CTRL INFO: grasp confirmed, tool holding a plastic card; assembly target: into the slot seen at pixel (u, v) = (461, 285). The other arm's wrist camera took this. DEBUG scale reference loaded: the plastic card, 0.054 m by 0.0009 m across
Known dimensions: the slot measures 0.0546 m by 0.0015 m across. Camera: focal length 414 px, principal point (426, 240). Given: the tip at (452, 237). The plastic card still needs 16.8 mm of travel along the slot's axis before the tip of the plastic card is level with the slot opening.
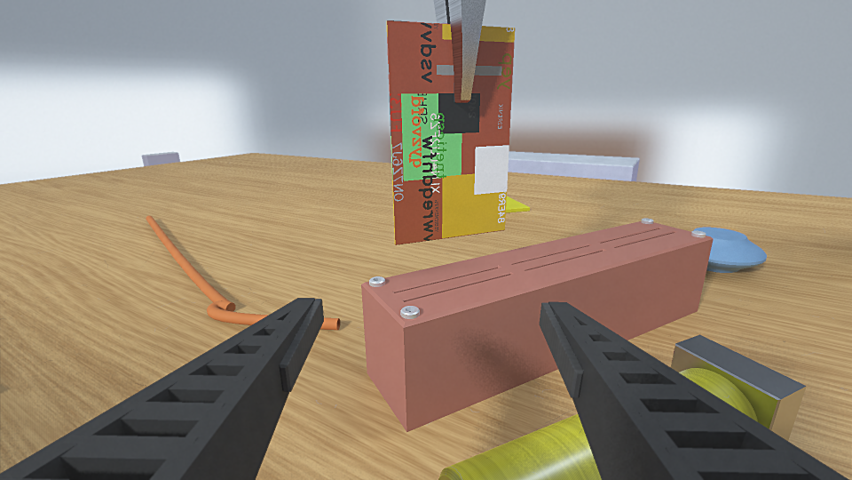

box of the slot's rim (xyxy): [405, 272, 511, 300]
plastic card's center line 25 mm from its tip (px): (452, 182)
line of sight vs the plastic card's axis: 71.9°
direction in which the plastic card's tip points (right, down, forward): [0.01, 0.95, 0.32]
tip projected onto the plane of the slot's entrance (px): (452, 271)
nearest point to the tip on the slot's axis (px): (462, 248)
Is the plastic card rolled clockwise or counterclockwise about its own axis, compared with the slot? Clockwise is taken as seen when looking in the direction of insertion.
clockwise
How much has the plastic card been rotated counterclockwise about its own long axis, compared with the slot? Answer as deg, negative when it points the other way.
-7.4
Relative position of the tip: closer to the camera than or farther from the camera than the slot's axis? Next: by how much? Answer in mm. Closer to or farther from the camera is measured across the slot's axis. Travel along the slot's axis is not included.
15 mm farther
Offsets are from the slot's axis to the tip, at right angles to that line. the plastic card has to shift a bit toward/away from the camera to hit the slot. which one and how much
toward, 15 mm
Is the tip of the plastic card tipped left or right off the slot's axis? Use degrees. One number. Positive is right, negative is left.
0.0
